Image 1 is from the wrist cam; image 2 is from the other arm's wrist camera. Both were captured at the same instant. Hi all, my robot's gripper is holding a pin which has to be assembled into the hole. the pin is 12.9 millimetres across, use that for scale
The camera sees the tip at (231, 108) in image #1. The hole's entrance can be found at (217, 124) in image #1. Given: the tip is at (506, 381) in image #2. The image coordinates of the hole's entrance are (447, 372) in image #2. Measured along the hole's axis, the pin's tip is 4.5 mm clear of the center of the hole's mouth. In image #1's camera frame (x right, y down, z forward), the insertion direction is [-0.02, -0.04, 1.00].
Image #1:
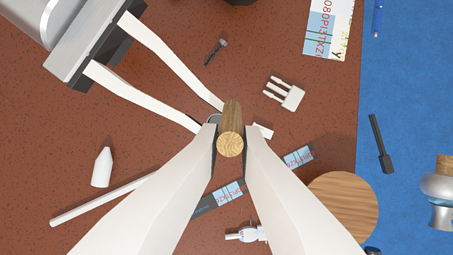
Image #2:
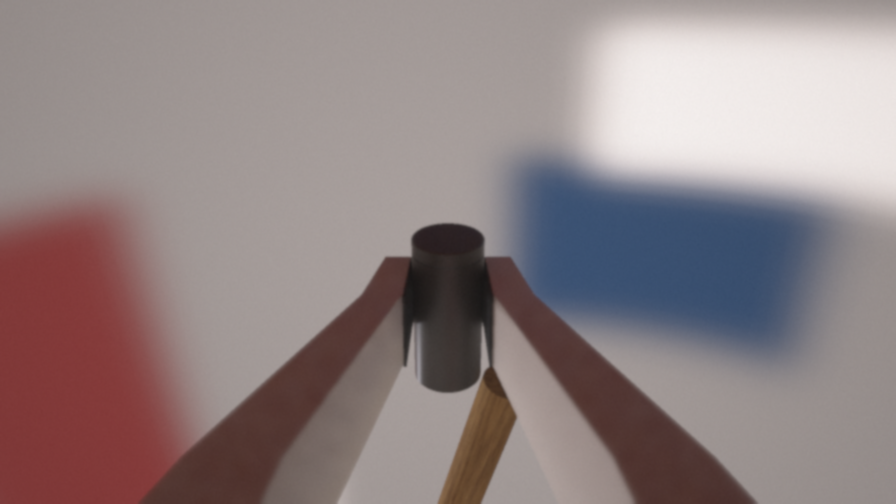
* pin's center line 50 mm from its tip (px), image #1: (230, 128)
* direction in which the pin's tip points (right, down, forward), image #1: [0.03, -0.28, 0.96]
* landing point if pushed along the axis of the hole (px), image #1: (231, 108)
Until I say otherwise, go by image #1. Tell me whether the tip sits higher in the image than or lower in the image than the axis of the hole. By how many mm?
higher, 12 mm
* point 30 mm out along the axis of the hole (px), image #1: (216, 126)
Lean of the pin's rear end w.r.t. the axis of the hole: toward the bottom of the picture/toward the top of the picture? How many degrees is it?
down, 14 deg
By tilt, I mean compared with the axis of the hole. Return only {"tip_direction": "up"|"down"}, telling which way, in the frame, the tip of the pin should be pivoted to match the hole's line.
{"tip_direction": "down"}
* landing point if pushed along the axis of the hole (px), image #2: (506, 368)
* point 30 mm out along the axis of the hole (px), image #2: (447, 455)
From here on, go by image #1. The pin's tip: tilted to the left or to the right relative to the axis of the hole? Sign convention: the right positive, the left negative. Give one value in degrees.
3
